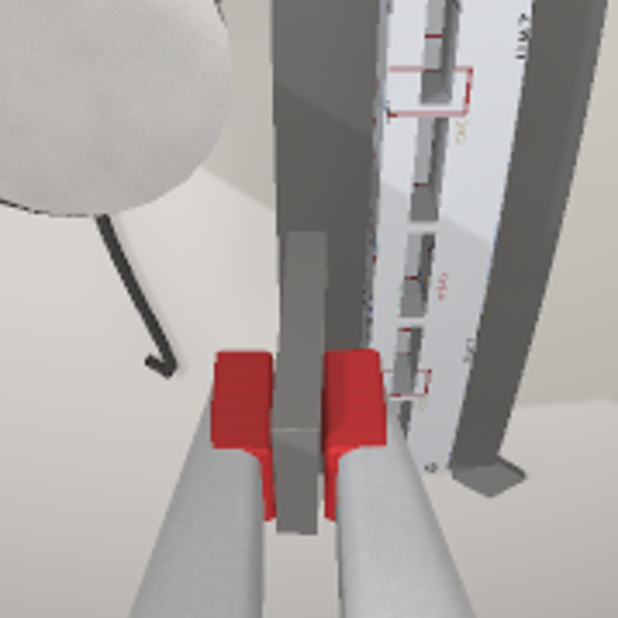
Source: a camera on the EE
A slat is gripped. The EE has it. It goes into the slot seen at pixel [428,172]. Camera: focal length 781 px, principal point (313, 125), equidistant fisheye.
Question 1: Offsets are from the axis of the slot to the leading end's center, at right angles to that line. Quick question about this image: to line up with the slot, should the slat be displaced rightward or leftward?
It should be displaced rightward.
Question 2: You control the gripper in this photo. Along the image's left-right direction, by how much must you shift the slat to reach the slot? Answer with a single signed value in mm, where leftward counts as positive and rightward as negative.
-25.5 mm
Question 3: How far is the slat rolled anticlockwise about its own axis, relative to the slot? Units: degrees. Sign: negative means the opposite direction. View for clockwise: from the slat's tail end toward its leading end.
0
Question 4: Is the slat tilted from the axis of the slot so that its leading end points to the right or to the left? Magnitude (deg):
right, 3°
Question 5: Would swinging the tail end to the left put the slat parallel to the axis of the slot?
no
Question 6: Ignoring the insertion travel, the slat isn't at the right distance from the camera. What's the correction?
Move it farther from the camera.
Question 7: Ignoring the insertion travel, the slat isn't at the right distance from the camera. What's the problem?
It's too close to the camera.
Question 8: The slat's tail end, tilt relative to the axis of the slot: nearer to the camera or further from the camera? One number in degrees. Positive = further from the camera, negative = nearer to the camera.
-1
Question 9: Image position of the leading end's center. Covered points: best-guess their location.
(307, 293)
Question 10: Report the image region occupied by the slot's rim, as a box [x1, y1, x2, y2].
[408, 117, 449, 223]
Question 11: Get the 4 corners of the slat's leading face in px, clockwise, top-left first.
(288, 230), (326, 231), (324, 347), (290, 346)
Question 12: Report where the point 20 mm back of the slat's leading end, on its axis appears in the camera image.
(301, 386)
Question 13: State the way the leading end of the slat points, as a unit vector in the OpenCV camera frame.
[0.03, -0.53, 0.85]
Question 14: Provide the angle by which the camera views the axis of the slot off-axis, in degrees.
37°
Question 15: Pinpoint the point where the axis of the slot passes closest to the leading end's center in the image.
(461, 309)
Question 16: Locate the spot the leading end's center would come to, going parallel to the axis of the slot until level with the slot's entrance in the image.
(304, 155)
